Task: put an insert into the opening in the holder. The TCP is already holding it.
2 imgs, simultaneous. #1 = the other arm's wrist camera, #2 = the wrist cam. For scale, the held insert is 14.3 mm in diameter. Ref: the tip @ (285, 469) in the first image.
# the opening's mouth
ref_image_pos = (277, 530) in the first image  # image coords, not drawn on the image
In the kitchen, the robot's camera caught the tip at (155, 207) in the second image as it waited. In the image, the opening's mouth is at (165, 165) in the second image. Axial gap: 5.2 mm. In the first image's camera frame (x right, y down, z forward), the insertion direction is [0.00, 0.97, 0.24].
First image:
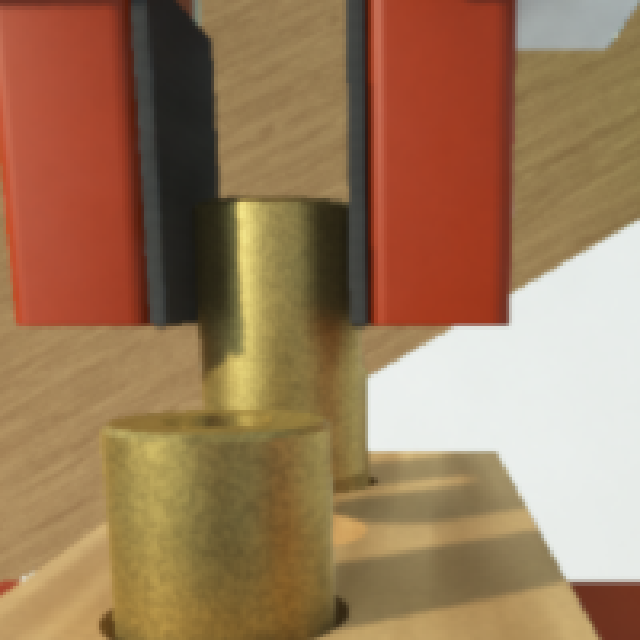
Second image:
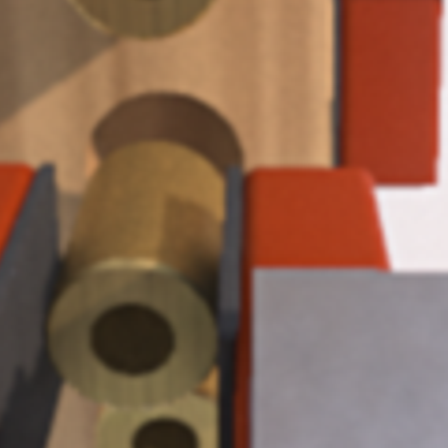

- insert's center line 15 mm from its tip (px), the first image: (280, 301)
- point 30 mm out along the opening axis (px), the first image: (265, 179)
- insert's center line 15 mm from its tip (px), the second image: (141, 287)
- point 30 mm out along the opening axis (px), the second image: (136, 328)
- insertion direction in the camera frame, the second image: [0.00, -0.38, 0.93]
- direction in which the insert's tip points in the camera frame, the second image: [0.00, -0.38, 0.93]
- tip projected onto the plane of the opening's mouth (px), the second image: (160, 184)
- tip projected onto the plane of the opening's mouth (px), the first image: (287, 524)
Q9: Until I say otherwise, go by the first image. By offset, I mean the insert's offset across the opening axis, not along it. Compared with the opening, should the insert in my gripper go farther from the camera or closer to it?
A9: It should go closer to the camera.
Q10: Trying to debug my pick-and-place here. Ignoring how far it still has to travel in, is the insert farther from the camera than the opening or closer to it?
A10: Farther
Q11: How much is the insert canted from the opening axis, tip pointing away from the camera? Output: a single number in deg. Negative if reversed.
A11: 0
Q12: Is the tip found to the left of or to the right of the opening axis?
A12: right
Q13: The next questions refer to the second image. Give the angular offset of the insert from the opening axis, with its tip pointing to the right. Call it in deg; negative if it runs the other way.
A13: 0
